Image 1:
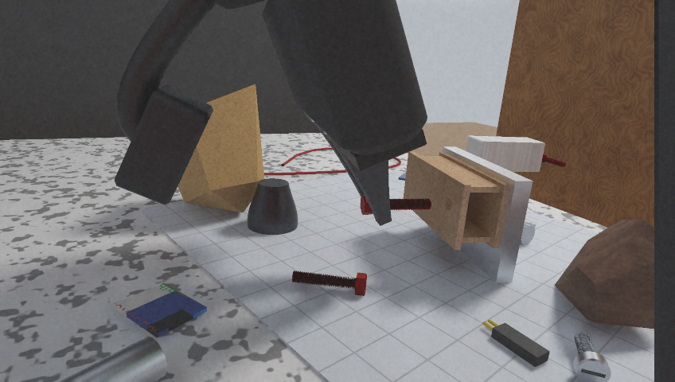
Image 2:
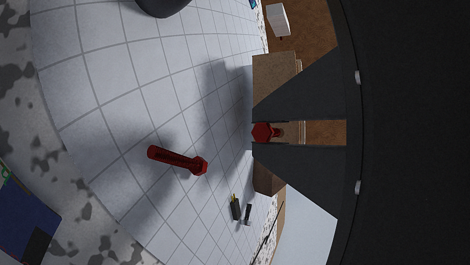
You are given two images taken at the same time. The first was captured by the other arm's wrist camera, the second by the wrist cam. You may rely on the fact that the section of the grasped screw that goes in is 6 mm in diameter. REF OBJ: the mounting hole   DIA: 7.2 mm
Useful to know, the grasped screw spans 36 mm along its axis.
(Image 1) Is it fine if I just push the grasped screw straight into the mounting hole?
Yes. It's lined up and straight, so slide it straight in.
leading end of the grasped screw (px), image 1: (429, 204)
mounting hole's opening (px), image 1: (448, 204)
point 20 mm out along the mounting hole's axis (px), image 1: (413, 204)
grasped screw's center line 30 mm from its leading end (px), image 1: (374, 204)
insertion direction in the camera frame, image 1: [0.98, 0.00, 0.21]
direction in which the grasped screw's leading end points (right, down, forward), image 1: [0.98, 0.00, 0.21]
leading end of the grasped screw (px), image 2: (276, 132)
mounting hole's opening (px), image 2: (279, 132)
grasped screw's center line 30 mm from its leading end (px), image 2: (264, 132)
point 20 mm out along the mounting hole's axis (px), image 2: (273, 133)
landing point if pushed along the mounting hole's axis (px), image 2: (279, 132)
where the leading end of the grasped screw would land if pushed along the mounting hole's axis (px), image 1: (448, 203)
